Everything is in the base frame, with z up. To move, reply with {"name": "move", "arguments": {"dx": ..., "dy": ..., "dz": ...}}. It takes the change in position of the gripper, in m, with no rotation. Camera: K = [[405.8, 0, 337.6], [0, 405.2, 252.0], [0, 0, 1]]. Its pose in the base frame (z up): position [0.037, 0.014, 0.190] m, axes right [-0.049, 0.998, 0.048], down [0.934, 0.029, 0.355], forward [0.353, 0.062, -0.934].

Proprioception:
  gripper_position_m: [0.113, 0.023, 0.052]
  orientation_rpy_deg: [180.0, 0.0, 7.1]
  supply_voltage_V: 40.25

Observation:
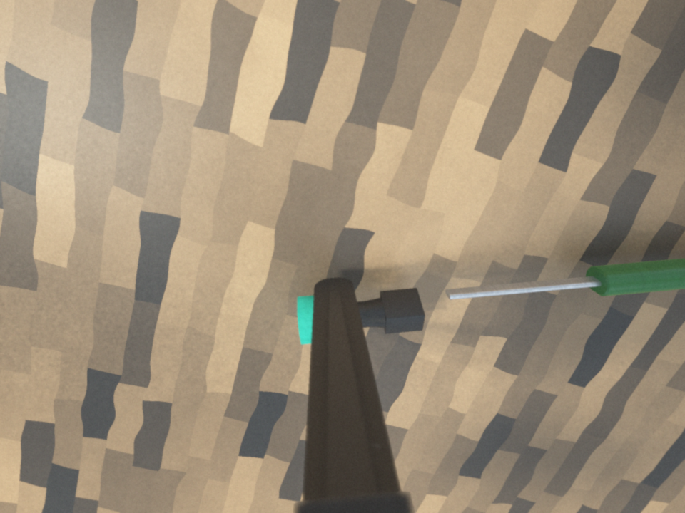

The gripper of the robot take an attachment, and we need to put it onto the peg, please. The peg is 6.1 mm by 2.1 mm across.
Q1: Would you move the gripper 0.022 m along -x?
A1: {"name": "move", "arguments": {"dx": -0.022, "dy": 0.000, "dz": 0.000}}
